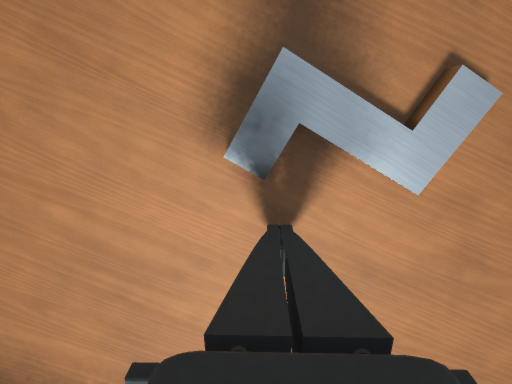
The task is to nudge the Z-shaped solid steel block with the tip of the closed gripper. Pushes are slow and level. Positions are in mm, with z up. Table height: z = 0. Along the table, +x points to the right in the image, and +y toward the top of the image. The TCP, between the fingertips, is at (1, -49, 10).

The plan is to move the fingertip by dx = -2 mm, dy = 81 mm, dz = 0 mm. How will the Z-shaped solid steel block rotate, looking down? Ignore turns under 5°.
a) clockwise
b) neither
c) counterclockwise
a
